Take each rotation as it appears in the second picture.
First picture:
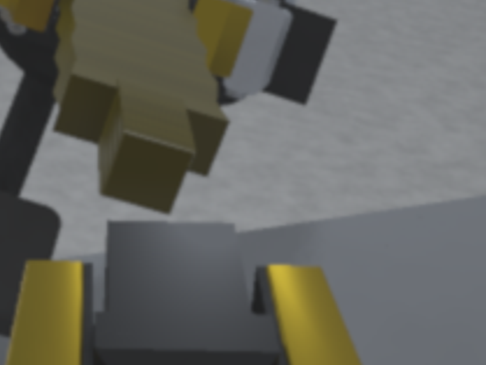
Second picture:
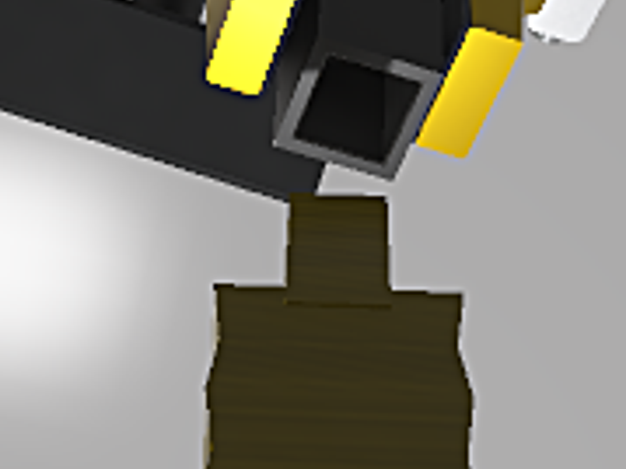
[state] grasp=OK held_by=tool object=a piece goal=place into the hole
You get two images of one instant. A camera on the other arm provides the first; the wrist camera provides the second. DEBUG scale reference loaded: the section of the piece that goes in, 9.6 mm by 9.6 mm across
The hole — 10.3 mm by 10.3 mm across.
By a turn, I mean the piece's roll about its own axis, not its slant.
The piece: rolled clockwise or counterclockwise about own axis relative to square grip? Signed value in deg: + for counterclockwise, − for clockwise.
0
